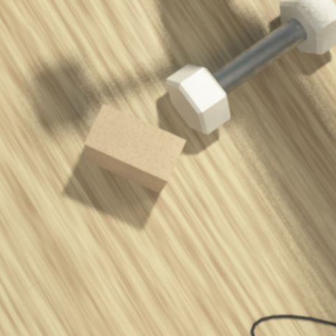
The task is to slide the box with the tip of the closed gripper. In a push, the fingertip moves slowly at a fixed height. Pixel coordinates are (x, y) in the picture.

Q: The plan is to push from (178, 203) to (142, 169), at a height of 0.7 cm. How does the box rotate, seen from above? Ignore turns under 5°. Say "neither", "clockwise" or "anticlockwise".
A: neither
